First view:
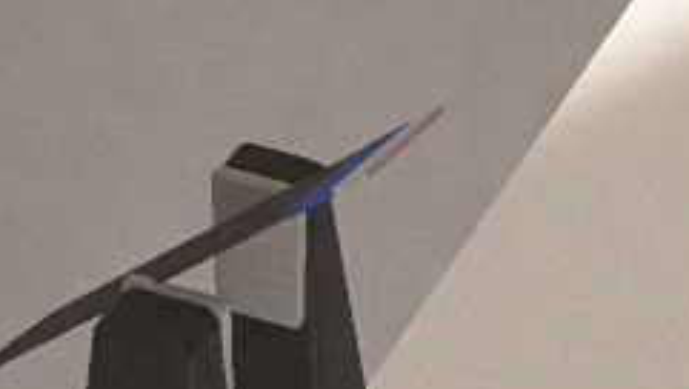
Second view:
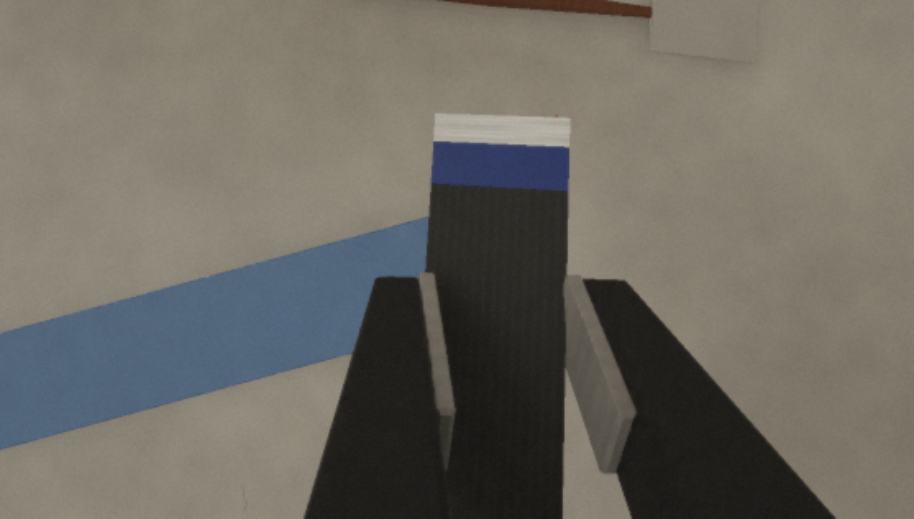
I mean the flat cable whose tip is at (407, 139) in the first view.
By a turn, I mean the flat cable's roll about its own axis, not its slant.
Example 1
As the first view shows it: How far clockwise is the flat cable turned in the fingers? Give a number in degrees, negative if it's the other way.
+12
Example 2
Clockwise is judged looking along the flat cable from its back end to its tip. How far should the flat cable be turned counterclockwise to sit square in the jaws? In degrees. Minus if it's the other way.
-12
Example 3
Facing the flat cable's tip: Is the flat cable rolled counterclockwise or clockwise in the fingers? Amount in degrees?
12° clockwise
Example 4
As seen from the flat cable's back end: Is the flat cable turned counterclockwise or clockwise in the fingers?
counterclockwise
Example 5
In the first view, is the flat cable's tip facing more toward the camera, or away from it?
toward
